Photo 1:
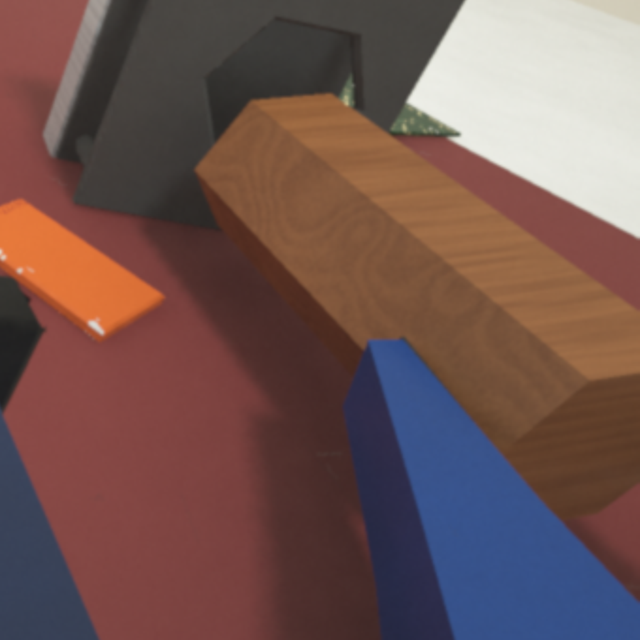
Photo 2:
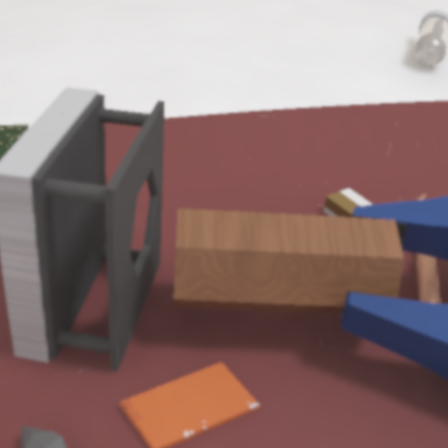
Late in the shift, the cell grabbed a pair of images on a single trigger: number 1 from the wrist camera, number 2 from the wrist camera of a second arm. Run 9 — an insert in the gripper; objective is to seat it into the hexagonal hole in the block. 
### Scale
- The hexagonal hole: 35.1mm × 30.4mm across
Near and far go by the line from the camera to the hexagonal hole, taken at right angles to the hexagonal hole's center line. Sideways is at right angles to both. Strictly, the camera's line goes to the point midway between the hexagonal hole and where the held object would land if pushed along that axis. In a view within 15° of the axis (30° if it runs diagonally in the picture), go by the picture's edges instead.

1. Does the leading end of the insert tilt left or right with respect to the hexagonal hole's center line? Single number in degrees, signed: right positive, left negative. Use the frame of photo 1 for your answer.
-5
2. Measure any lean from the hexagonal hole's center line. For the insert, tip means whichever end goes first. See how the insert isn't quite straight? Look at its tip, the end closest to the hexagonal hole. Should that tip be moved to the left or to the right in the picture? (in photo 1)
Right
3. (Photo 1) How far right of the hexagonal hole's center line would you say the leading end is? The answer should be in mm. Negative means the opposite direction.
-10.5
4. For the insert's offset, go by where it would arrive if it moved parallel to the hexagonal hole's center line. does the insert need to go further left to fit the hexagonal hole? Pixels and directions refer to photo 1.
no
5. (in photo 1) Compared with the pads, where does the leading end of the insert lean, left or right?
Left
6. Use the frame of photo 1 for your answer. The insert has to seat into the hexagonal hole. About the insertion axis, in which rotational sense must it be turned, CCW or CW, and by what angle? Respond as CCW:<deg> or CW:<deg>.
CW:12
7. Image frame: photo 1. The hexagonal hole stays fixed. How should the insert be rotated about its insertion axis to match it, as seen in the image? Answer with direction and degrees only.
clockwise 12 degrees
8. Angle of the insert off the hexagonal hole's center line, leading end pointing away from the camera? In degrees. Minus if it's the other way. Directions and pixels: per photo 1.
-9
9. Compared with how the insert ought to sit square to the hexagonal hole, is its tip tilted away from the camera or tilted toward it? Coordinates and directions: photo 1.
Toward it
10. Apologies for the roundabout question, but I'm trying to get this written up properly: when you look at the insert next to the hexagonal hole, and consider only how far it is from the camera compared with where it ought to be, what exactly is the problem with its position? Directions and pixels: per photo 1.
It's too far from the camera
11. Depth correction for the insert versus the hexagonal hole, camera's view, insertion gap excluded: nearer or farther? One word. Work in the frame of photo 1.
nearer
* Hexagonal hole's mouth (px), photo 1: (283, 95)
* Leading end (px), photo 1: (272, 161)
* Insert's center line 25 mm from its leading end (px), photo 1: (351, 233)
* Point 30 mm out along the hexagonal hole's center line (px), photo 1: (354, 165)
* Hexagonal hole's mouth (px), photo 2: (144, 223)
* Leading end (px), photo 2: (175, 258)
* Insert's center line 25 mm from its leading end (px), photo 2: (249, 262)
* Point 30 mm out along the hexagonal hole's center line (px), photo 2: (233, 236)
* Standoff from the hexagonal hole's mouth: 11.6 mm
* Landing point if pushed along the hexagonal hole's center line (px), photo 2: (142, 253)
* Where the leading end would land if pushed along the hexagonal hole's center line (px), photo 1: (250, 135)
